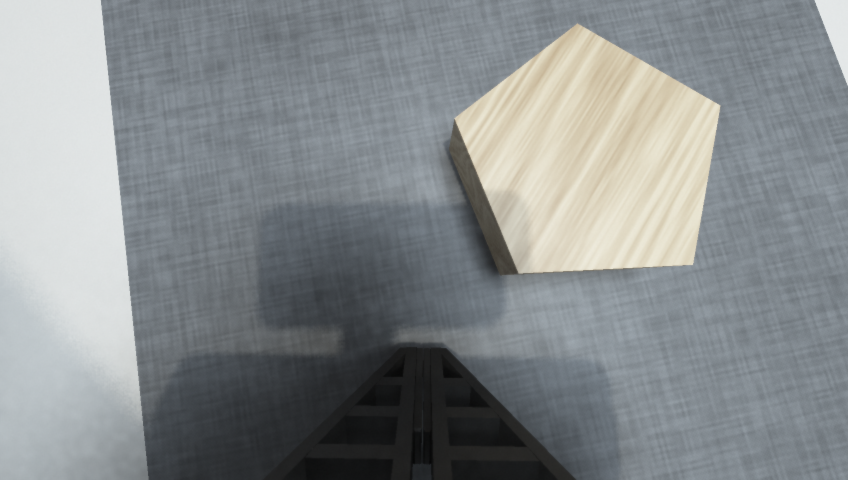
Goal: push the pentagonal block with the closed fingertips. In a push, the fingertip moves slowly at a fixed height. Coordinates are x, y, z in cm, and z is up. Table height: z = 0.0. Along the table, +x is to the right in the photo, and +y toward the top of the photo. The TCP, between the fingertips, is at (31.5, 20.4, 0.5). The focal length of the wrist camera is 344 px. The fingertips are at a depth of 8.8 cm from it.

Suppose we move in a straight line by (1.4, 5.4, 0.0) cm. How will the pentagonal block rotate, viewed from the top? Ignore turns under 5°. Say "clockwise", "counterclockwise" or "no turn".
clockwise
